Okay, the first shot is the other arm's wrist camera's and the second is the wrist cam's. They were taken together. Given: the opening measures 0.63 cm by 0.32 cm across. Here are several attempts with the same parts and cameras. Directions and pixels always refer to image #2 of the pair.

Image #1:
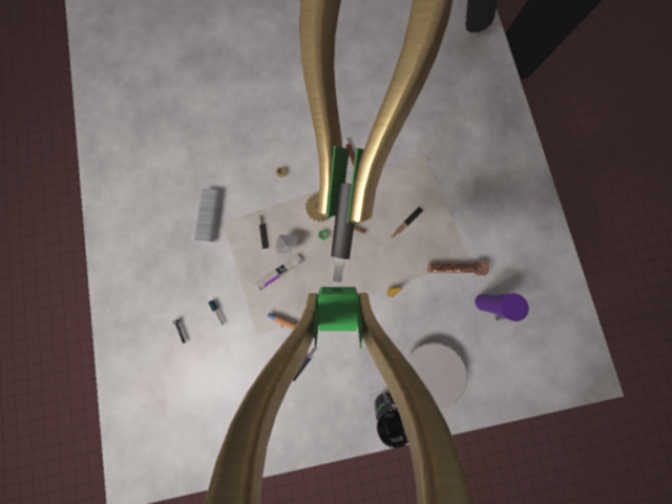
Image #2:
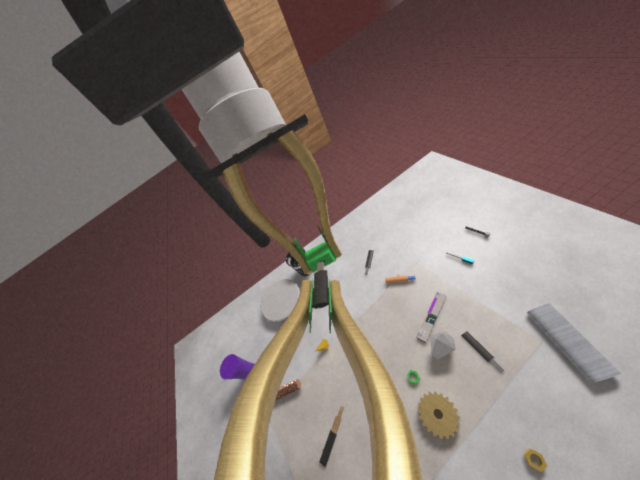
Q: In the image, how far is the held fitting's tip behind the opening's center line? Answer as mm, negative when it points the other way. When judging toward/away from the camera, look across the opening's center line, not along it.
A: -3.4
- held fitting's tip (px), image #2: (320, 263)
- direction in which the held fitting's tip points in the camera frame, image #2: [0.01, -0.38, 0.92]
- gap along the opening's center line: 8.6 mm

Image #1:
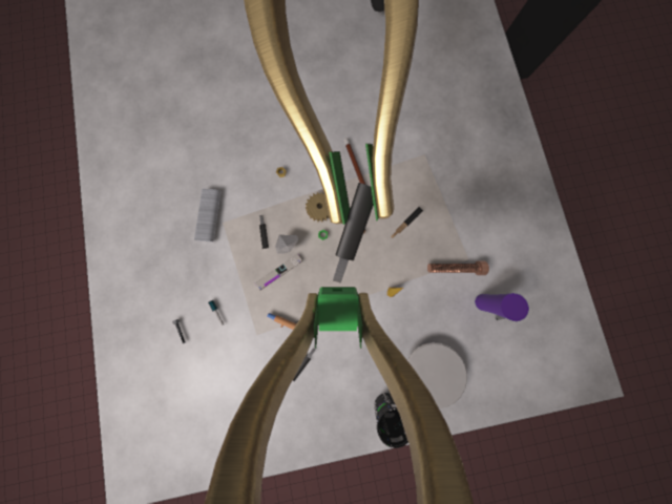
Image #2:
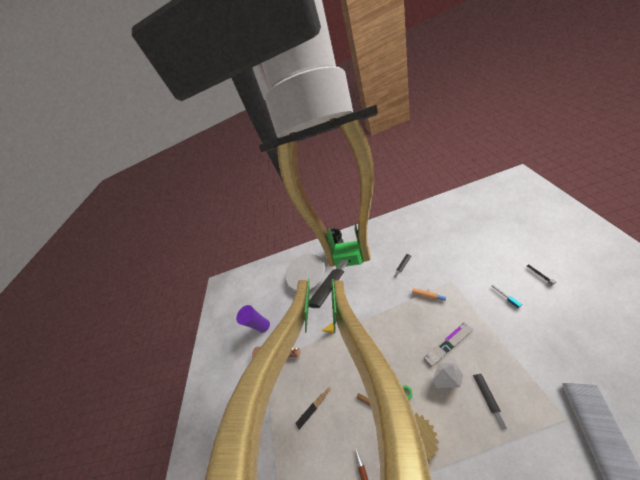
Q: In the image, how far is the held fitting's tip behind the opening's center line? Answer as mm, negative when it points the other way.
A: -5.9
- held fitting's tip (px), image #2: (345, 261)
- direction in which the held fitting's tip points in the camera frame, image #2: [0.46, -0.44, 0.77]
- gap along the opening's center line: 10.0 mm

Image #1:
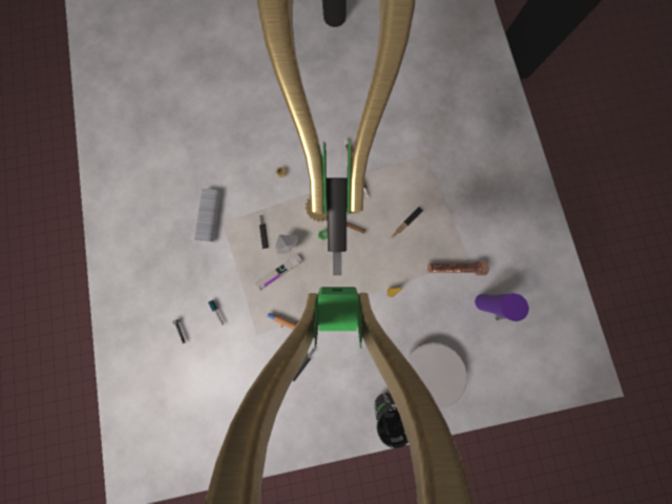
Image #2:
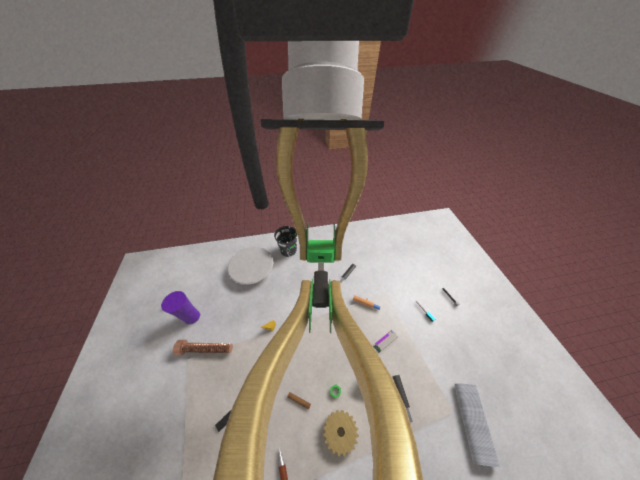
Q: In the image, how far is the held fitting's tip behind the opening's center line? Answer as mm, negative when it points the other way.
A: 0.0
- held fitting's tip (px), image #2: (321, 263)
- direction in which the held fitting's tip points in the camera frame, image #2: [0.01, -0.38, 0.92]
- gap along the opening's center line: 11.3 mm
